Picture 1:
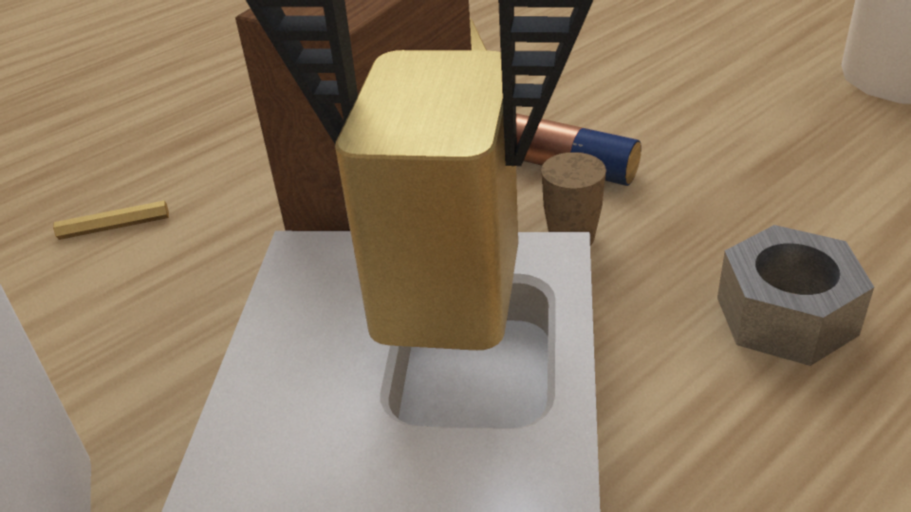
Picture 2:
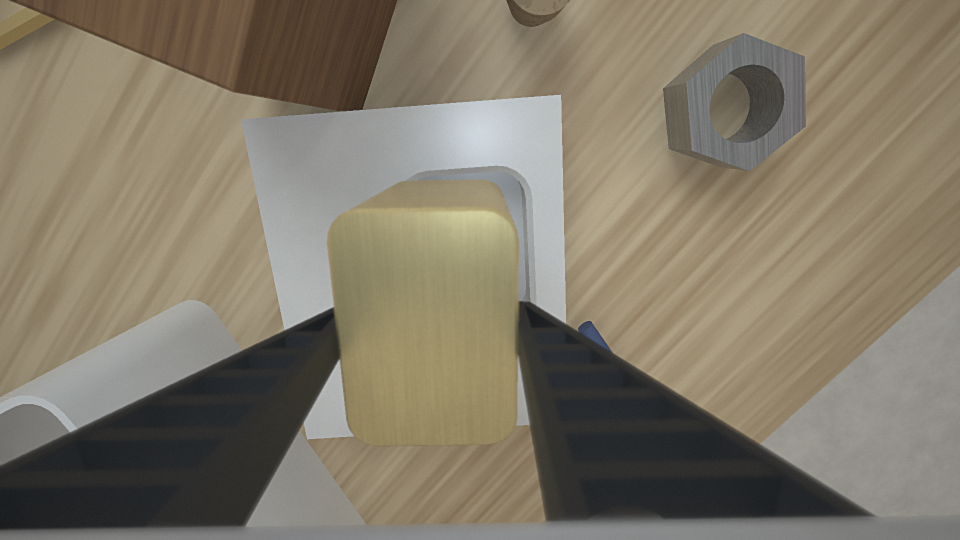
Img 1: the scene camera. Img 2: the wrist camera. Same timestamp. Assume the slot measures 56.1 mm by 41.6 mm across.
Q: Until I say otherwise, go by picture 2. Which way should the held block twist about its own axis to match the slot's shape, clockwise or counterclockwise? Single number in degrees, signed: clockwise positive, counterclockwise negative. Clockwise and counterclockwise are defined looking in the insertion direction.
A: -3
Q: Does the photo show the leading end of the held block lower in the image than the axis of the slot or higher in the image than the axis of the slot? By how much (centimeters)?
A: Higher, 0.33 cm
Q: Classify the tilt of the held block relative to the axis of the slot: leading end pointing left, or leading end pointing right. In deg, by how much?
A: 0 degrees
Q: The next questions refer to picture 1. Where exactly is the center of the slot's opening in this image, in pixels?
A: (472, 343)
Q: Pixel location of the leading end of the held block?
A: (447, 284)
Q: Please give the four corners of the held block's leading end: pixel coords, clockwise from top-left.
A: (403, 228), (518, 232), (499, 351), (366, 344)
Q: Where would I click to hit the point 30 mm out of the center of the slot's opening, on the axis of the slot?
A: (465, 259)
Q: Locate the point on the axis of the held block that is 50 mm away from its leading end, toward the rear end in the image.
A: (431, 121)
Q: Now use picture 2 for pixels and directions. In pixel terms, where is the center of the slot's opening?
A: (468, 256)
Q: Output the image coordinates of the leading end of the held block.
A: (447, 260)
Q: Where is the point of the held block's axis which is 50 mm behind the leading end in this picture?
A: (430, 324)
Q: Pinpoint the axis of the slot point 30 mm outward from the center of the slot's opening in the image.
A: (466, 283)
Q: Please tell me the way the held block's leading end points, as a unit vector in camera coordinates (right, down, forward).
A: [0.00, -0.28, 0.96]
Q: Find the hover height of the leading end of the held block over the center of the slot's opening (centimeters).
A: 1.82 cm
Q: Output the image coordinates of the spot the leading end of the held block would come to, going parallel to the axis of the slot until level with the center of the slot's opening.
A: (450, 247)
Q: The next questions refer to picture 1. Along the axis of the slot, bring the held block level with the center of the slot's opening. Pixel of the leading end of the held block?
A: (452, 333)
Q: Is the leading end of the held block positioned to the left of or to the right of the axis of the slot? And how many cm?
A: Left, 0.53 cm
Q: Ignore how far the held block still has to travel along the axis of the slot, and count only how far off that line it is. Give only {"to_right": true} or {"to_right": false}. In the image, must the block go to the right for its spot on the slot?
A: {"to_right": true}
